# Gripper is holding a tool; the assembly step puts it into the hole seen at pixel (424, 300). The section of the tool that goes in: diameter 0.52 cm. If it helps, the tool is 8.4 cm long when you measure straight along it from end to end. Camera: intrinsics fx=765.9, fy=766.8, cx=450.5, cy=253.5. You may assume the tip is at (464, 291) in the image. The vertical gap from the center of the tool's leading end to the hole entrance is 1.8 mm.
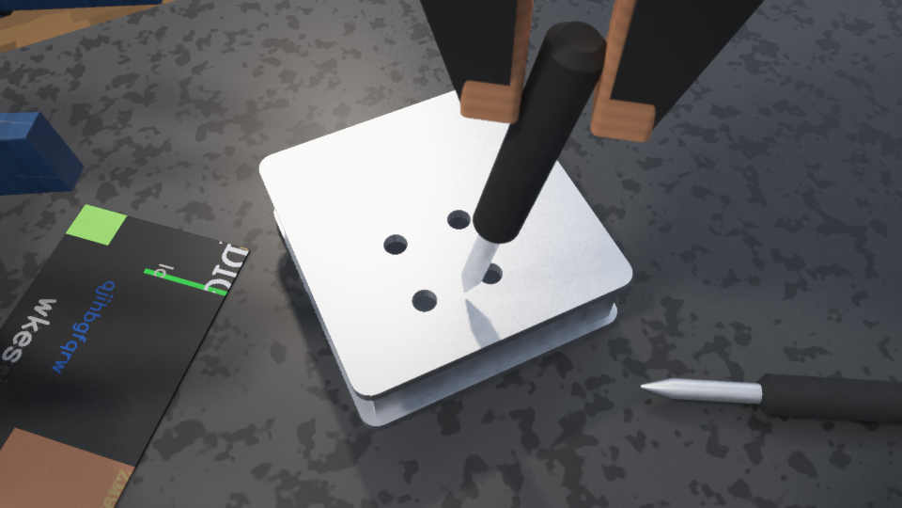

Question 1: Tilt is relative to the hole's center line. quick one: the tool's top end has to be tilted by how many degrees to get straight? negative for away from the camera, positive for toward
-2°
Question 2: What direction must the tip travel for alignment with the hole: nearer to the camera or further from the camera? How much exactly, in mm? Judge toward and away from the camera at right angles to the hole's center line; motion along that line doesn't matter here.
Nearer, 1.5 mm
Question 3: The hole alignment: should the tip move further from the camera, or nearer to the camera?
Nearer
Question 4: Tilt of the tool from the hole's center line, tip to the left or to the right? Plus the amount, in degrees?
Left, 11°
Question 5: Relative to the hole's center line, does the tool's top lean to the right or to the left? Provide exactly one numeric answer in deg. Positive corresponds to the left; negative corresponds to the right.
-11
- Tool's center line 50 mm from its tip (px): (520, 171)
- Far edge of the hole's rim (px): (424, 289)
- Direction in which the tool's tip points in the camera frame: [-0.19, 0.49, 0.85]
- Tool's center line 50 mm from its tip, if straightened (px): (469, 162)
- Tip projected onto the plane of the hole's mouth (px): (464, 294)
